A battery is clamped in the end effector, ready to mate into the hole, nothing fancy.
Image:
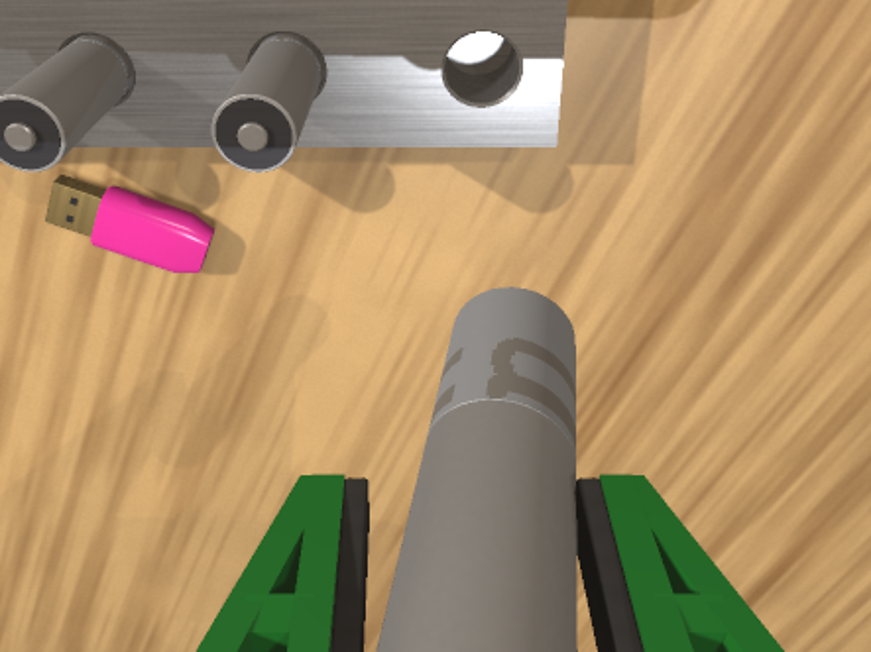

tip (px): (513, 337)
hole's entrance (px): (482, 69)
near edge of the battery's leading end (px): (506, 285)
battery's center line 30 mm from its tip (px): (489, 545)
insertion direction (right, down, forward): [0.04, -0.46, 0.89]
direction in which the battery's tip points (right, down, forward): [0.19, -0.40, 0.90]
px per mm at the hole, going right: 5.0
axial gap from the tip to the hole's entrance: 76.6 mm
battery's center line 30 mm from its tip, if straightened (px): (542, 563)
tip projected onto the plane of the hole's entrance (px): (482, 99)
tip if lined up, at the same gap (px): (513, 293)
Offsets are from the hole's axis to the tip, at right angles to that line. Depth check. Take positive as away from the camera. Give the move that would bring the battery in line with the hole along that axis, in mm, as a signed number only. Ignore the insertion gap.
-6.3
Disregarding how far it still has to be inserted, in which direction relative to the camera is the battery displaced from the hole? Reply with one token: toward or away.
away
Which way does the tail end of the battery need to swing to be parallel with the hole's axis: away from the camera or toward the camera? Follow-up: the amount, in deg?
away, 5°
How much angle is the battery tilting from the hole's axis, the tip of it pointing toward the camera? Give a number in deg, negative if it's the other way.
-5
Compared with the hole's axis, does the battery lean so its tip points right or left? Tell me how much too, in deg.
right, 8°
